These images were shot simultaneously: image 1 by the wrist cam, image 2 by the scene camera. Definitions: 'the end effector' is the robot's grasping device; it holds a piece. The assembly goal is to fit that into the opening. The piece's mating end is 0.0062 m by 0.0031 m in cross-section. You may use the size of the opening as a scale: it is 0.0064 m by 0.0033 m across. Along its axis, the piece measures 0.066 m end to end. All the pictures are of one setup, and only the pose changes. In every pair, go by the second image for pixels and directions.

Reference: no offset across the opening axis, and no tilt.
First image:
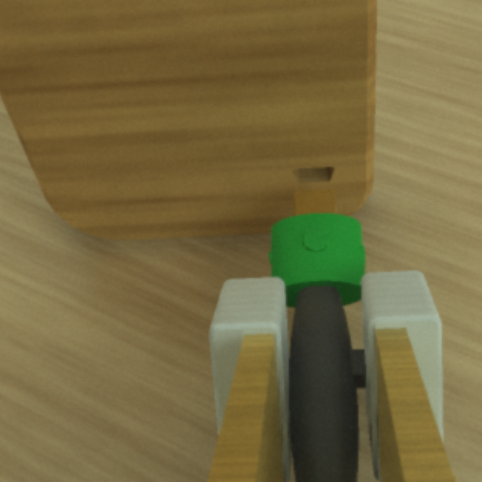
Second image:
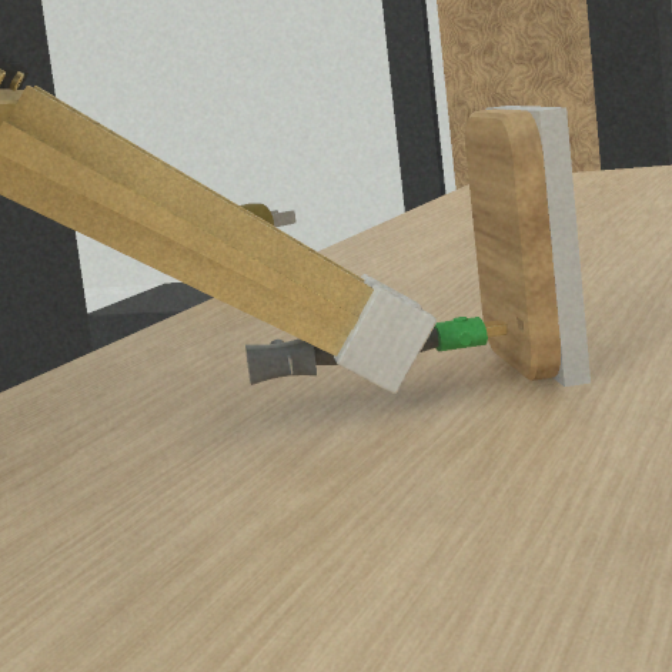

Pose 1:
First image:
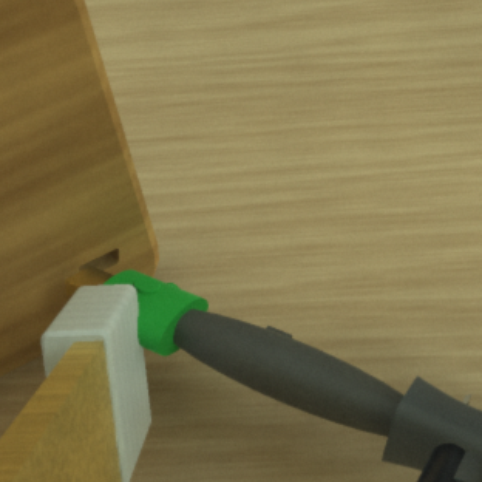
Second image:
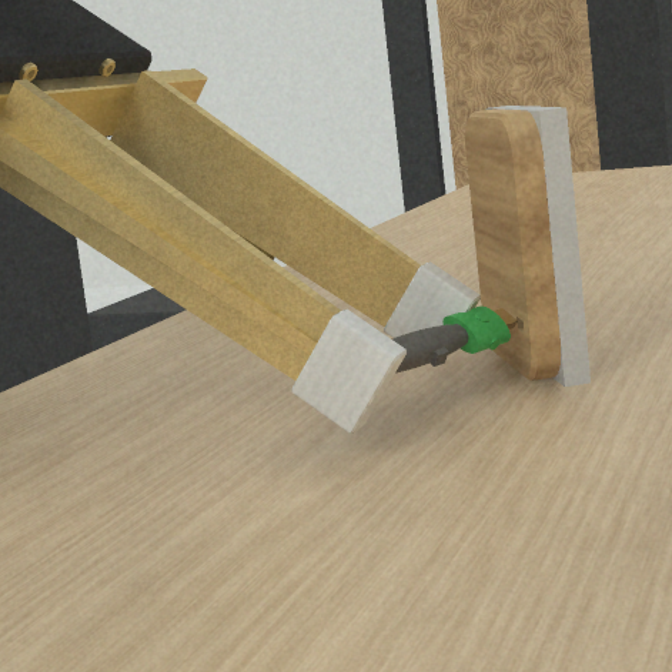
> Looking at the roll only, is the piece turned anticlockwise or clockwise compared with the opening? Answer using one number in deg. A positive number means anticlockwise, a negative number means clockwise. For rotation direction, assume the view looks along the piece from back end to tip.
-32
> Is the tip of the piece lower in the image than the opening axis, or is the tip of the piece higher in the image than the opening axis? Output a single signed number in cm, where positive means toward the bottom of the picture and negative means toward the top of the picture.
-0.2
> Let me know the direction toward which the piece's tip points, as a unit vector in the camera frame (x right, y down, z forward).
[0.74, -0.18, 0.65]
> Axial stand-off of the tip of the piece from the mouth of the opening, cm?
0.2 cm
